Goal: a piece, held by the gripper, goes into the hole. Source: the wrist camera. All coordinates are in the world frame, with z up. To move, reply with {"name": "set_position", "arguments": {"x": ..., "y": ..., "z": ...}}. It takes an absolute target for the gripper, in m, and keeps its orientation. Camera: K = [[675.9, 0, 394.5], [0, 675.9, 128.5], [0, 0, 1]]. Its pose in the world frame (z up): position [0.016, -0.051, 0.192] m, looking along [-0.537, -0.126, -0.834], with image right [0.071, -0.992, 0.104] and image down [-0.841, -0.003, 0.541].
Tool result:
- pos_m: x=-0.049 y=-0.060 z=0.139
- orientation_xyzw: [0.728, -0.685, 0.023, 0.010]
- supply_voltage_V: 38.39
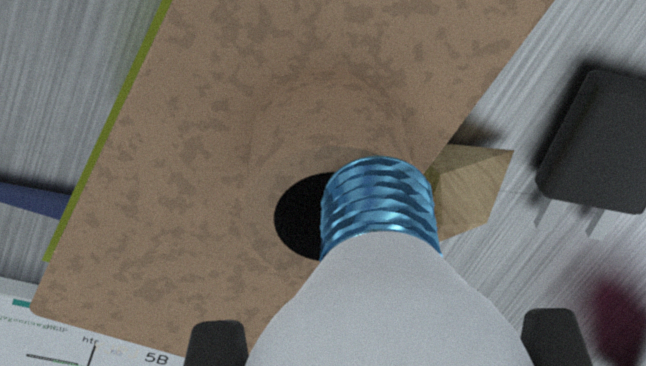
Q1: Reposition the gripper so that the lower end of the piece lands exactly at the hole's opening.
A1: {"name": "set_position", "arguments": {"x": -0.055, "y": -0.053, "z": 0.138}}
